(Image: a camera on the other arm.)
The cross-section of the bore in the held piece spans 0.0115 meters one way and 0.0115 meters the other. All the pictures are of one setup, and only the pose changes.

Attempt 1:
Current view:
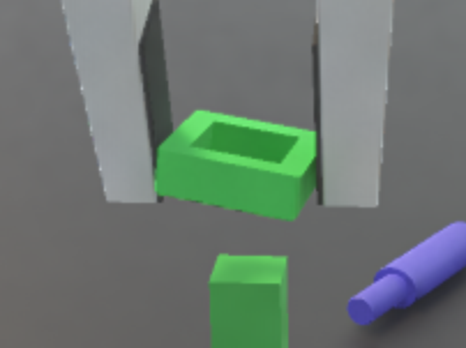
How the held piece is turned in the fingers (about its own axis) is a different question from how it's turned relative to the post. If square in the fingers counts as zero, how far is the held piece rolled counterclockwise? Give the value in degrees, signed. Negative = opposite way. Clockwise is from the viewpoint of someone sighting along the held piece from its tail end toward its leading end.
-7
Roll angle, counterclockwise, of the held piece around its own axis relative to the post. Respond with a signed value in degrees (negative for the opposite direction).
-7
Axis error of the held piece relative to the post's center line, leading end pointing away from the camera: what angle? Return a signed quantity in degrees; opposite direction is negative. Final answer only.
1
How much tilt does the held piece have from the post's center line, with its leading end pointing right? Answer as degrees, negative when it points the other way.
-8
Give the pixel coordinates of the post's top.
[248, 269]

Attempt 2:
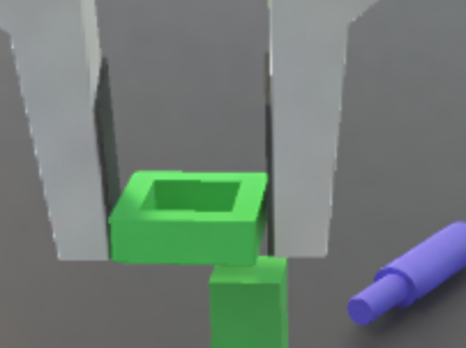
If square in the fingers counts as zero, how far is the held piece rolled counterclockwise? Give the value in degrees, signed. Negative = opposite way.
-6
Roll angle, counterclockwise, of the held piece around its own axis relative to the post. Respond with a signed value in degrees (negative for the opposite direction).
1
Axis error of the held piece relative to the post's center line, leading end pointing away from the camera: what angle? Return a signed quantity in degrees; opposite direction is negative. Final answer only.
0
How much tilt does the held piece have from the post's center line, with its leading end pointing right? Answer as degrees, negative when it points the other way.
0
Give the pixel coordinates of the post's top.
[248, 269]

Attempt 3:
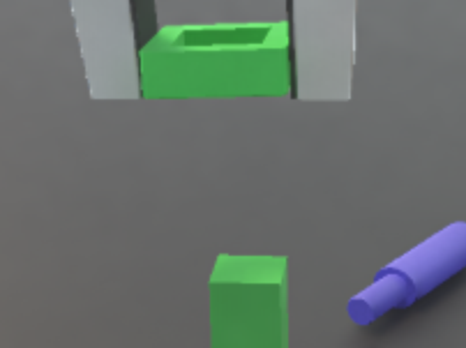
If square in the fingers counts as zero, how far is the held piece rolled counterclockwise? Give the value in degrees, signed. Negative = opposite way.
0
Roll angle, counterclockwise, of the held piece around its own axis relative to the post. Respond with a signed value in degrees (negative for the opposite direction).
0
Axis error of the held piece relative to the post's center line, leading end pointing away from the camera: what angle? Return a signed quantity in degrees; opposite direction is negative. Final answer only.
-3
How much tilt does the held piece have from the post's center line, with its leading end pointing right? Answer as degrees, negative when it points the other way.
1
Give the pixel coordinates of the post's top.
[248, 269]
